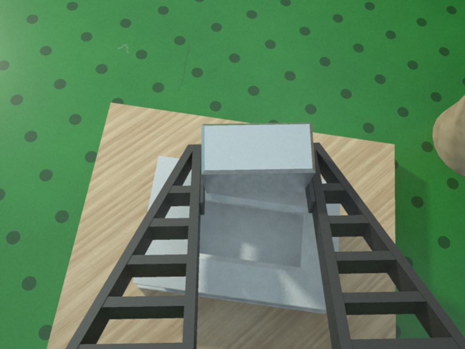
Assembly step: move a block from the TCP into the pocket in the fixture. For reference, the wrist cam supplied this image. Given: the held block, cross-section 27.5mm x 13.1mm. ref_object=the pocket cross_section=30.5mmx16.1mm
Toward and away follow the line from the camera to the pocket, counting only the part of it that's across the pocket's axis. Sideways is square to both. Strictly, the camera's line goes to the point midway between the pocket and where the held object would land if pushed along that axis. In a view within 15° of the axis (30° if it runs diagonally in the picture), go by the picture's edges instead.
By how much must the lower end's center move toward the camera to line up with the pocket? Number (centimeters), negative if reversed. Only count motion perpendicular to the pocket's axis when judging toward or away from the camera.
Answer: 1.57
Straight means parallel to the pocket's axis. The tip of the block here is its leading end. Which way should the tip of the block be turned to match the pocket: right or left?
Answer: Left
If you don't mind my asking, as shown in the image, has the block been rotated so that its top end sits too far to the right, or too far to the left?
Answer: Its top end sits 2° too far to the left.
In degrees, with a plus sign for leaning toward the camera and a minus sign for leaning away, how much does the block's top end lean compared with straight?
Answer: +6°
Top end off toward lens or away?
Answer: toward
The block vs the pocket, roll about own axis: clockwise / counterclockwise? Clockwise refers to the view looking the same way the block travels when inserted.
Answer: Counterclockwise
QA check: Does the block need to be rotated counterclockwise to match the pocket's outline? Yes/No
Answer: No
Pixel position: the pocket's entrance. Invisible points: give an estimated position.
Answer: (251, 231)
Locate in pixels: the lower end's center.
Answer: (253, 171)
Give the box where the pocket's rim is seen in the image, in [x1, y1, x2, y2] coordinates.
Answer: [194, 197, 305, 267]
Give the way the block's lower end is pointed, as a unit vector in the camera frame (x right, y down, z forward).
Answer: [0.00, 0.27, 0.96]
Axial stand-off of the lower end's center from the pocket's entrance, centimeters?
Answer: Hard to tell when looking along the axis: probably 0.00 to 1.00 cm. A look from the side would help.
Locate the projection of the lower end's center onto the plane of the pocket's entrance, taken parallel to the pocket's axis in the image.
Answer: (251, 177)
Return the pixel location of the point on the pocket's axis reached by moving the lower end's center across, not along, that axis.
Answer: (253, 227)
